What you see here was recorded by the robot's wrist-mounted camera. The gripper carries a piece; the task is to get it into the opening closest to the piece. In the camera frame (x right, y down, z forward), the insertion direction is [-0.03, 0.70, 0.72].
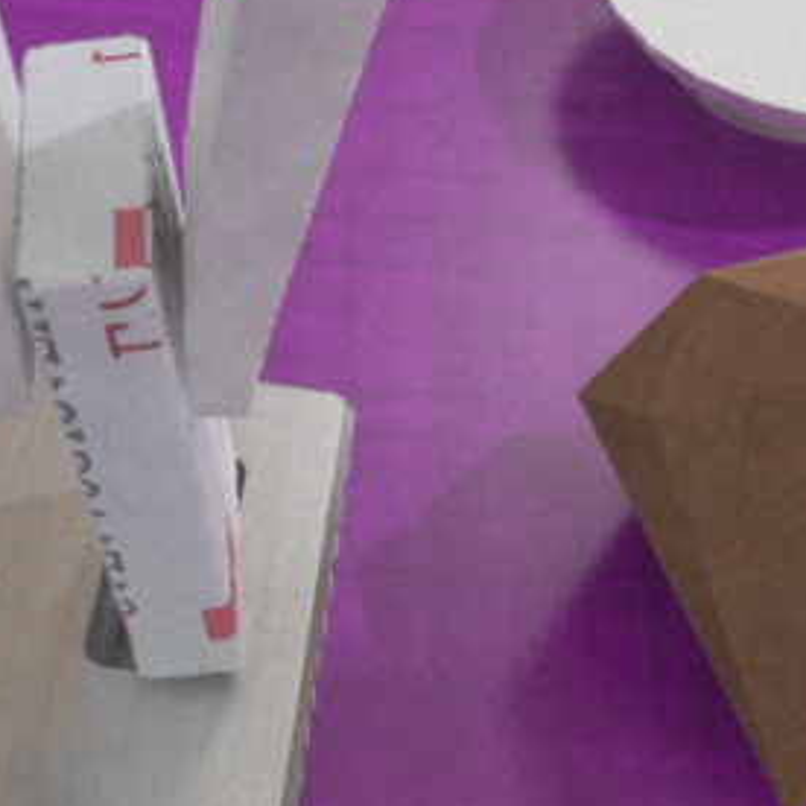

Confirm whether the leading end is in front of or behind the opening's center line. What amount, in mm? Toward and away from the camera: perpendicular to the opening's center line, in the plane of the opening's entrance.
2.3 mm in front

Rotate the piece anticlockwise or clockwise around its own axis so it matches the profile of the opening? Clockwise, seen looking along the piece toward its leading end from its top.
clockwise

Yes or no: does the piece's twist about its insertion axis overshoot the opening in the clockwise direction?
No
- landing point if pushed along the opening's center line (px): (188, 573)
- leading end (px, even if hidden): (189, 560)

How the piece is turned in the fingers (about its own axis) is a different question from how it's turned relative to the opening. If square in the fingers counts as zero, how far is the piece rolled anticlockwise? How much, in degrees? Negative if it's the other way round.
2.1
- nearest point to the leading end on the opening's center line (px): (168, 543)
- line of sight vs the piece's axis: 32.8 degrees

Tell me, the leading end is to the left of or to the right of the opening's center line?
right

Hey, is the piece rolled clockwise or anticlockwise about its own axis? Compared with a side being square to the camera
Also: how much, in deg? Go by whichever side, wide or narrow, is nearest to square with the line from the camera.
10.9 degrees clockwise
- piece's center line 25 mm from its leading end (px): (156, 433)
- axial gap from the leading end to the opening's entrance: 2.4 mm
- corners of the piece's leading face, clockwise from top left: (140, 461), (231, 452), (241, 668), (143, 677)
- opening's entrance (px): (168, 555)
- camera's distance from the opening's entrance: 23.6 cm

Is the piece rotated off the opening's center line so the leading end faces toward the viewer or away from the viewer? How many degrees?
4.0 degrees away

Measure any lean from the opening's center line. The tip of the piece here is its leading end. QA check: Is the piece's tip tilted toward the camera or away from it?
The tip is tilted 4.0° away from the camera.
